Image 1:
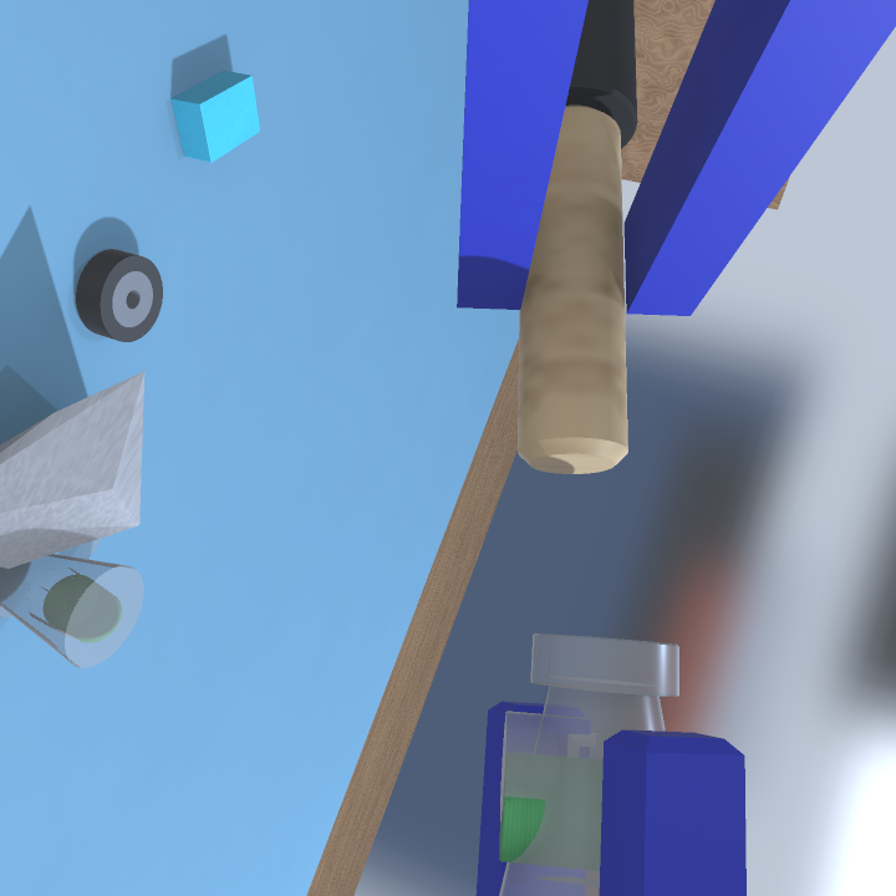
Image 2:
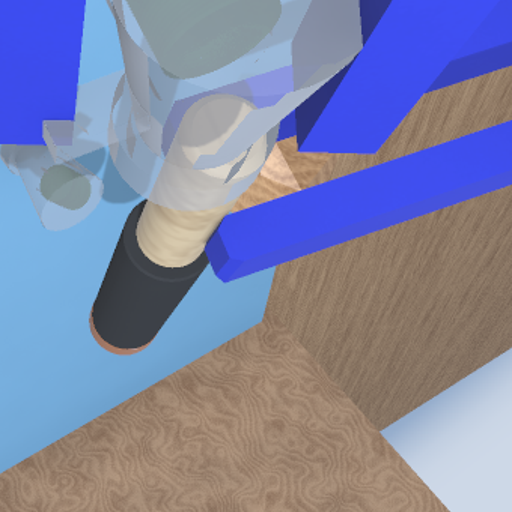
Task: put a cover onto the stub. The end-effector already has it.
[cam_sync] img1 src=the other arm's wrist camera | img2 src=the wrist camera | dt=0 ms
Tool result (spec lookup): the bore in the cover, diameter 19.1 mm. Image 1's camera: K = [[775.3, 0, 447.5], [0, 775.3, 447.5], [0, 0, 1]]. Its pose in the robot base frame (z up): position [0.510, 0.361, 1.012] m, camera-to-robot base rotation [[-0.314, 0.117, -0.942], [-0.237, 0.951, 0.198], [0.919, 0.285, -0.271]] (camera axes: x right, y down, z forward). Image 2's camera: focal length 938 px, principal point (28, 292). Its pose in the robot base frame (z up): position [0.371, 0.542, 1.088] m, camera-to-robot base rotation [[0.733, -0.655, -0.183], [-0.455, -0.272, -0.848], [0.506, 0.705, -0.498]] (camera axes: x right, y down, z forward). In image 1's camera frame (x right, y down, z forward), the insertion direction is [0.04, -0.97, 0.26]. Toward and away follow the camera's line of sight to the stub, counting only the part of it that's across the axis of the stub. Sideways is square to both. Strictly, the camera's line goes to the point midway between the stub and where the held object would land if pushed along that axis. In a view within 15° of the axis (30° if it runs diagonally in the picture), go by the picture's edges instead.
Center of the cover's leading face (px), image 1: (604, 639)
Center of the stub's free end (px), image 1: (572, 464)
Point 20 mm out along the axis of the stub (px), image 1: (572, 590)
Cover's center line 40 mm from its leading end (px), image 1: (597, 894)
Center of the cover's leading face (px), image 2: (186, 138)
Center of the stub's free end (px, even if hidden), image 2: (227, 131)
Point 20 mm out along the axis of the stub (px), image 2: (255, 80)
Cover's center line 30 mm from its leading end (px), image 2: (224, 31)
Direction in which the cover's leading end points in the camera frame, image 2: [0.00, 0.29, 0.96]
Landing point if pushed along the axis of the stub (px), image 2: (159, 198)
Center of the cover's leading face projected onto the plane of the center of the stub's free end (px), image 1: (602, 488)
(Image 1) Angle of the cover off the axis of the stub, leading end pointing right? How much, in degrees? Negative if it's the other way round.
2.5
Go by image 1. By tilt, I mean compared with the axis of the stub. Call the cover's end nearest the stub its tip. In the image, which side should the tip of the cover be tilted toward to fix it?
Left
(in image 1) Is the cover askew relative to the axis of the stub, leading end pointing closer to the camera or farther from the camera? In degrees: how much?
Closer, 0.5 degrees
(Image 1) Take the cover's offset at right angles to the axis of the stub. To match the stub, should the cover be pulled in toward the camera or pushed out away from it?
Pulled in
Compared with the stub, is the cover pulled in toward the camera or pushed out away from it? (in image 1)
Pushed out
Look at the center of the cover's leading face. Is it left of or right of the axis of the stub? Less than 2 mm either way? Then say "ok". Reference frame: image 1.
Right
